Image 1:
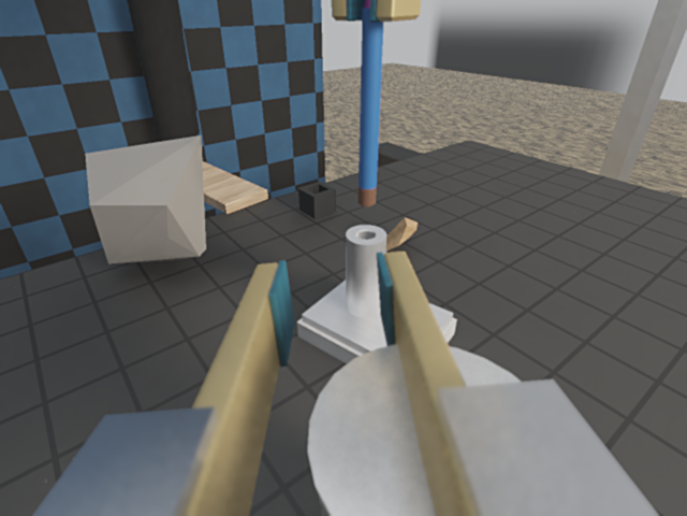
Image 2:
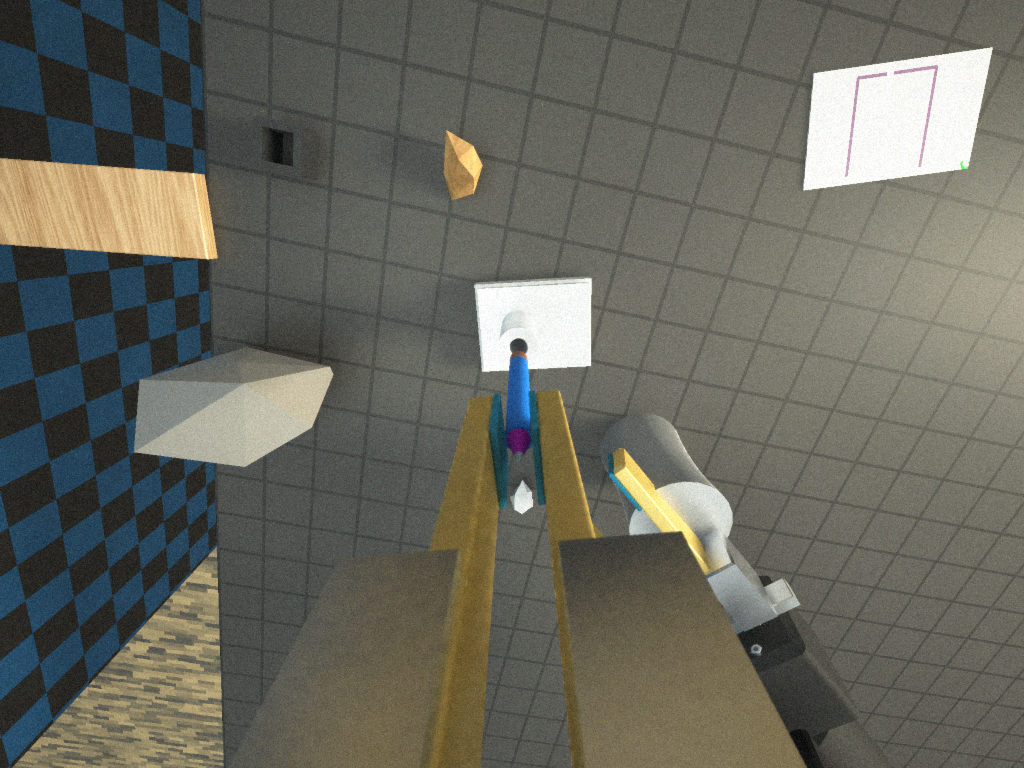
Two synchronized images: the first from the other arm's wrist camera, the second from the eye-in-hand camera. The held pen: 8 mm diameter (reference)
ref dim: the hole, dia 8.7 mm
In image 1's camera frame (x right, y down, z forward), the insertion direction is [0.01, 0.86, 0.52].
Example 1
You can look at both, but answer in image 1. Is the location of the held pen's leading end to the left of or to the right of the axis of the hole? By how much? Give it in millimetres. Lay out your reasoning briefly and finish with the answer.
Leading end at (366, 204), hole at (366, 234)
Gap along the axis ≈ 16.1 mm
Pushed straight in, it lands at (365, 235)
Its miss has a component of 0.7 px left
Scale that way ≈ 2.12 px/mm
Offset = 0.7 / 2.12 = 0.3 mm
Answer: 0.3 mm left
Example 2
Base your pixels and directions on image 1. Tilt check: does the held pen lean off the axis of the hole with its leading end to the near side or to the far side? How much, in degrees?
0°
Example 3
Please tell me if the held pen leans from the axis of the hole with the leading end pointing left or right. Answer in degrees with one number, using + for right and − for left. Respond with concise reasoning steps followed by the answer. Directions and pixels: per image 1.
Leading end at (366, 204)
50 mm back along its center line: (370, 86)
If it were straight, that would be at (370, 86)
The difference has a component of 0.0 px left
At about 2.58 px/mm, that's 0.0 / 2.58 = 0.0 mm
Its rear end leans asin(0.0 / 50) = 0° that way
Answer: 0
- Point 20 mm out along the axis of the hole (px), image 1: (367, 195)
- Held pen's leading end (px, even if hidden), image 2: (518, 359)
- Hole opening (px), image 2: (518, 347)
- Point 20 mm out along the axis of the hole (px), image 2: (518, 360)
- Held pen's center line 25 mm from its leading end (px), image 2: (518, 377)
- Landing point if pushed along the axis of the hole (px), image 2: (518, 349)
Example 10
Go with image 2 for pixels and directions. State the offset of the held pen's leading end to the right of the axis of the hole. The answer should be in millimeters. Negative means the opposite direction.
0.1
